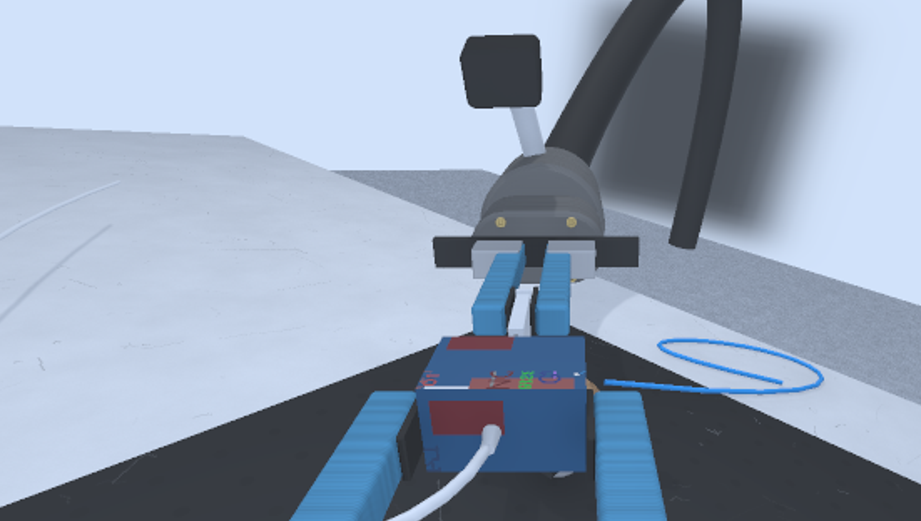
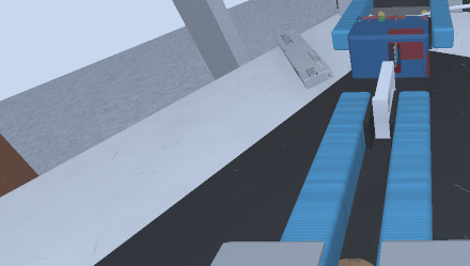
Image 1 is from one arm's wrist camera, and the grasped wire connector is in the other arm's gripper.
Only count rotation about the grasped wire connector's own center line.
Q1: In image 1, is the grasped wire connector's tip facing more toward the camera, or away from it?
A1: Toward
